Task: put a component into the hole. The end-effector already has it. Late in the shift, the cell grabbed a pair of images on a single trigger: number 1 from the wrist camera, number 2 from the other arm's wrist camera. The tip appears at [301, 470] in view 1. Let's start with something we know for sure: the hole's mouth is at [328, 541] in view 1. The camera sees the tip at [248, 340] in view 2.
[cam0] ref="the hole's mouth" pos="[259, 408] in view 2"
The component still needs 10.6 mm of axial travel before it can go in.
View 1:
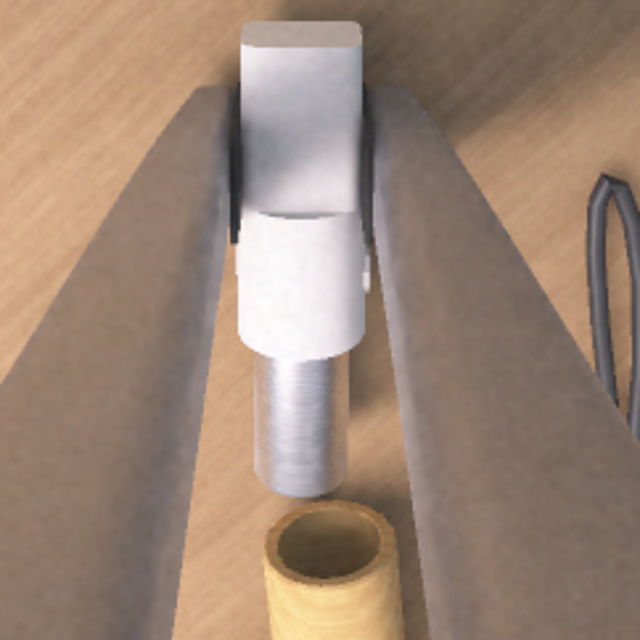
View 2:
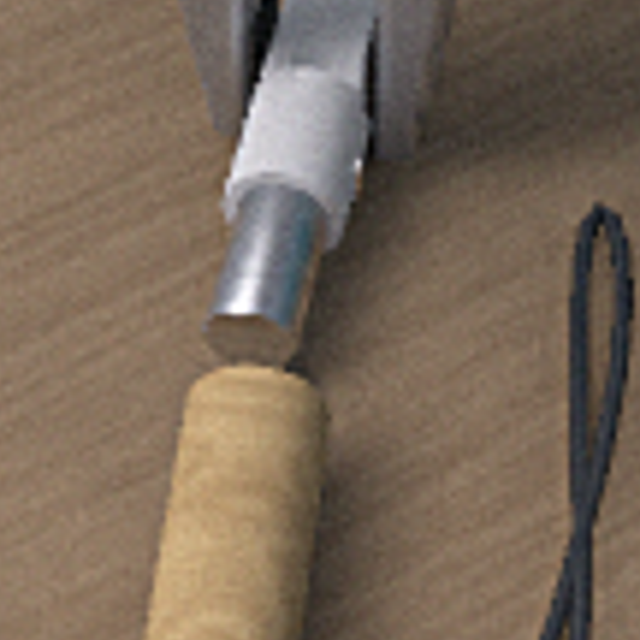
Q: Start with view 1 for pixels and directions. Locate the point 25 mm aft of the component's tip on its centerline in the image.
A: [301, 295]
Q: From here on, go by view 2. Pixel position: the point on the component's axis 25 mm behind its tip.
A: [290, 190]
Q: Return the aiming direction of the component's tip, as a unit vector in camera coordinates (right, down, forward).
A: [-0.20, 0.86, -0.46]
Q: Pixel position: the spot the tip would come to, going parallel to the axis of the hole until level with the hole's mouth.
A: [237, 409]
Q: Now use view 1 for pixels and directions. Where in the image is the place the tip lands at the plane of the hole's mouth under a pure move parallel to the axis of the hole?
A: [308, 539]
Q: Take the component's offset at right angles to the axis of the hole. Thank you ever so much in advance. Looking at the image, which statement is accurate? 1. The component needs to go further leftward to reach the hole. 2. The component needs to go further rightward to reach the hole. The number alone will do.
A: 2
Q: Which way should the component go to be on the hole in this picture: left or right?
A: right
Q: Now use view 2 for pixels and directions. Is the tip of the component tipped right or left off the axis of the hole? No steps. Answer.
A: Left
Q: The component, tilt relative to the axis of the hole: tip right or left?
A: Left
